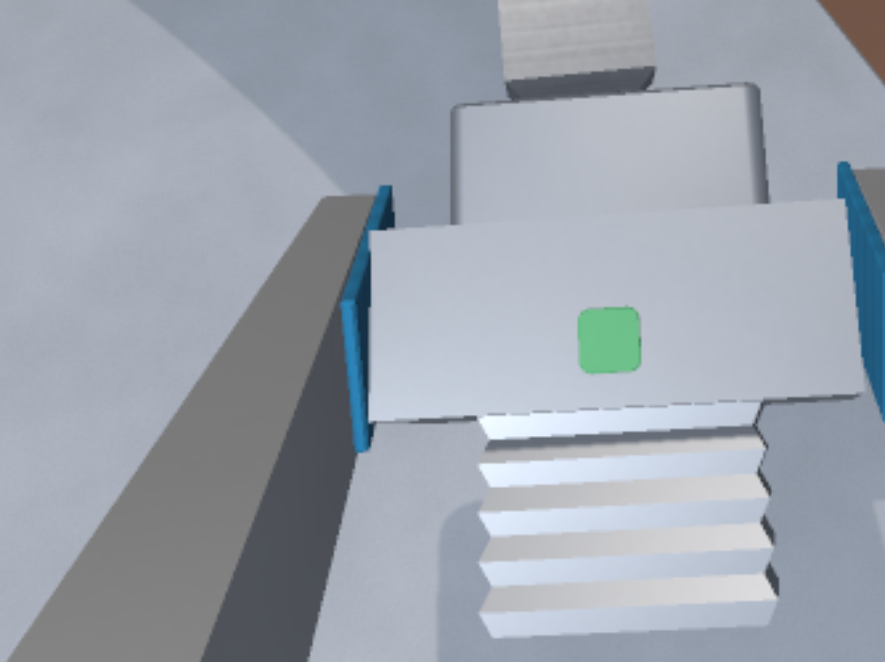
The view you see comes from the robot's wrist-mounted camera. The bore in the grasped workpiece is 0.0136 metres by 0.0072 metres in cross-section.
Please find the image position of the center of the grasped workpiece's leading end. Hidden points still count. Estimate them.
(614, 116)

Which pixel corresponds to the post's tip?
(582, 99)

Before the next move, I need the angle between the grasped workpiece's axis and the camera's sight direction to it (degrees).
78°

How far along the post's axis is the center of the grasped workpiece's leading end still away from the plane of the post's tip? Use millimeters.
3 mm

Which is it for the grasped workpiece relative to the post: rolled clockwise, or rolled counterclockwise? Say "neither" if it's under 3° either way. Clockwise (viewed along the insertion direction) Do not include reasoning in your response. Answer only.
counterclockwise

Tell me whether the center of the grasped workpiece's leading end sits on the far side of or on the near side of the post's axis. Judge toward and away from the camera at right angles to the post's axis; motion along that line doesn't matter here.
near side

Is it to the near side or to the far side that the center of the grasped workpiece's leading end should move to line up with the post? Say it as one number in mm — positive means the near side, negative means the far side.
-7

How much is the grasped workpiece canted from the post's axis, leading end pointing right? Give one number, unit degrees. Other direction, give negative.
3

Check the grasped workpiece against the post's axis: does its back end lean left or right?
left

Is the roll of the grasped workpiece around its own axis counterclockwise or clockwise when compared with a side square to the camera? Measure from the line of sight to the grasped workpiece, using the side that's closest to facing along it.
counterclockwise

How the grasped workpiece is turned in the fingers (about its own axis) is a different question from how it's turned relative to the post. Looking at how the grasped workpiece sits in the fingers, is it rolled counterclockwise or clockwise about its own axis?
counterclockwise

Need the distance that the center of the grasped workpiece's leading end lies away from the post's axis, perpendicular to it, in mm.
8 mm
